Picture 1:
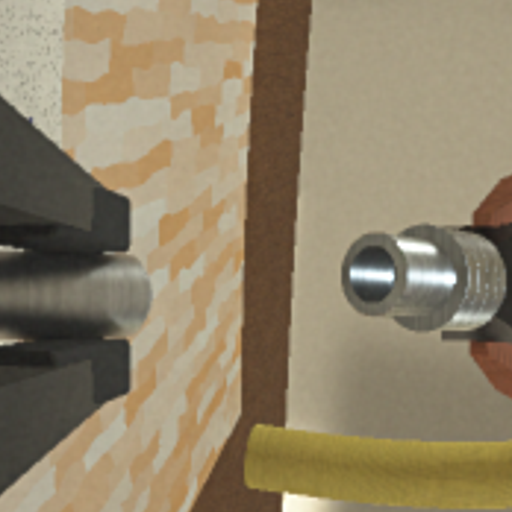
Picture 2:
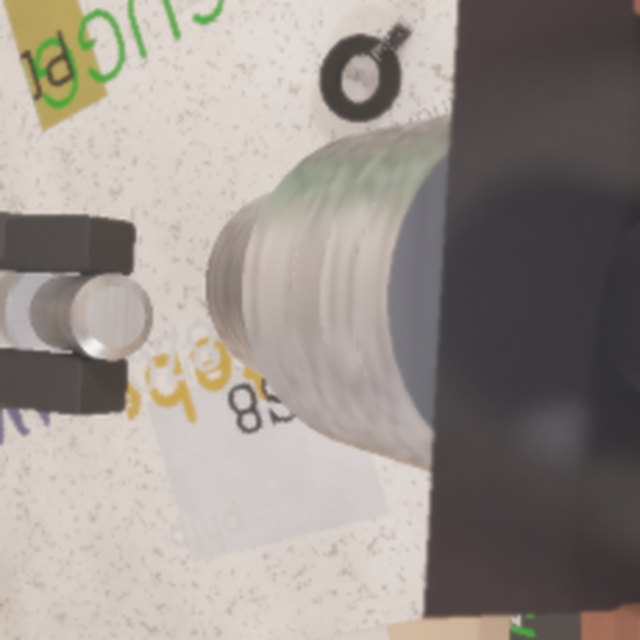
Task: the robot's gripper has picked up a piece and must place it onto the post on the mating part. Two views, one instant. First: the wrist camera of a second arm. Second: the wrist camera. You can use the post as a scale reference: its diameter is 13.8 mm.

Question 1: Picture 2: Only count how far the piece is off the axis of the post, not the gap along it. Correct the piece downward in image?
Yes

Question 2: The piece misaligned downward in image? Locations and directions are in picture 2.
No
